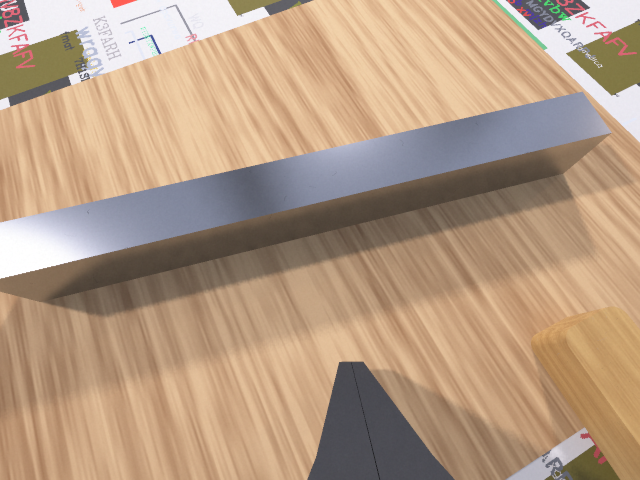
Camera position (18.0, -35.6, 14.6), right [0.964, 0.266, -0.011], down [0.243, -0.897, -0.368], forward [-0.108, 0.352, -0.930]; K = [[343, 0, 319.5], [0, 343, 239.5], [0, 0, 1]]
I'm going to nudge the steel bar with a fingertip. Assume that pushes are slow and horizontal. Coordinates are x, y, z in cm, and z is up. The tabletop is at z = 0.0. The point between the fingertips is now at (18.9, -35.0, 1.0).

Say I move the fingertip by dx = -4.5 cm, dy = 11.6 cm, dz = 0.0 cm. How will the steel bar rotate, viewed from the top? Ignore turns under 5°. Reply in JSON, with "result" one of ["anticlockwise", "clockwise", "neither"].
{"result": "anticlockwise"}
